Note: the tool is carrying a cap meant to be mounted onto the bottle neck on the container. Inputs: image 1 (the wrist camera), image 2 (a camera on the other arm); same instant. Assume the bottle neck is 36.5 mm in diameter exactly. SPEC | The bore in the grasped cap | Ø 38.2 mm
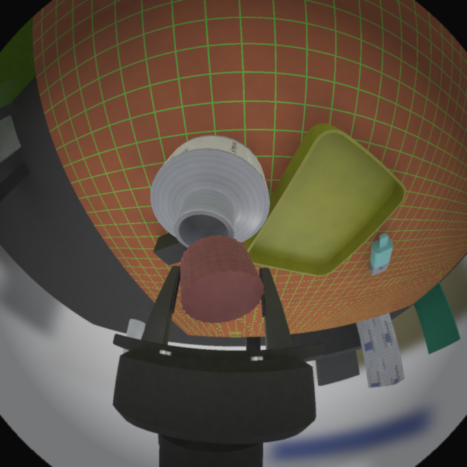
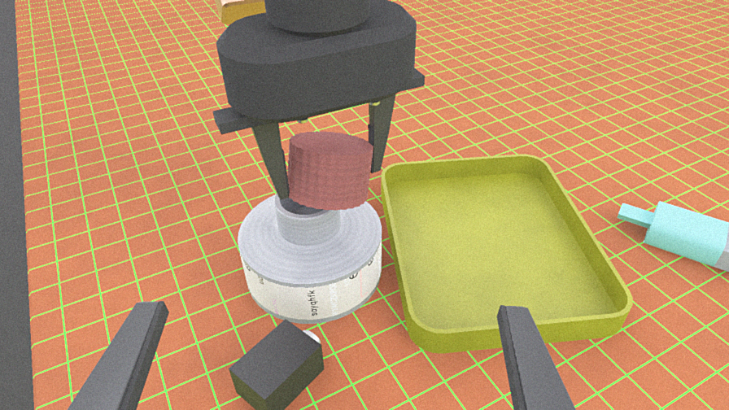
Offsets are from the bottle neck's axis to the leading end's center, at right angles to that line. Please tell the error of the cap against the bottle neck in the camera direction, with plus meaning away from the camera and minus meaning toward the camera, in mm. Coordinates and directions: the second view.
-12 mm

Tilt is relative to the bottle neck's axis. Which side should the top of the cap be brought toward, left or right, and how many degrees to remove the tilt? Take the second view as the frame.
Left, 9°

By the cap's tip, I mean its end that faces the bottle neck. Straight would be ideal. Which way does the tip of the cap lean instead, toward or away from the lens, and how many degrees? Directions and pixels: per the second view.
Toward the lens, 16°

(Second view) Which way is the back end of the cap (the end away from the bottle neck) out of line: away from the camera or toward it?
Away from the camera

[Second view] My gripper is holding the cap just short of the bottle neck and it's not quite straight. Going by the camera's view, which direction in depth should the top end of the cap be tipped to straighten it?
Toward the camera

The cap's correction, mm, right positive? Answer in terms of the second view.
-11 mm

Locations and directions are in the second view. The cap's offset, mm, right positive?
11 mm
